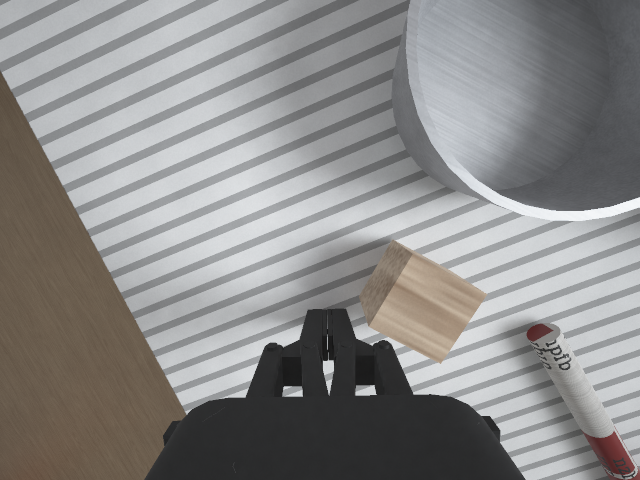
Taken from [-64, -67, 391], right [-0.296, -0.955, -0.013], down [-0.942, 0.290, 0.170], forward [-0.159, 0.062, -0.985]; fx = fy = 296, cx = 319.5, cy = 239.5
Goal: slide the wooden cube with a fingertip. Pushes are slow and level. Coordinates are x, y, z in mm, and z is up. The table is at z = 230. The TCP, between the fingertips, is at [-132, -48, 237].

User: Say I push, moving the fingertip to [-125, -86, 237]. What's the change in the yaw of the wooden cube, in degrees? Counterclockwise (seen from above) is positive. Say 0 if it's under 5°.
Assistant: -20

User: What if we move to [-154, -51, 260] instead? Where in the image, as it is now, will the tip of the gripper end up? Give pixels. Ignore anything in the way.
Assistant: [347, 379]
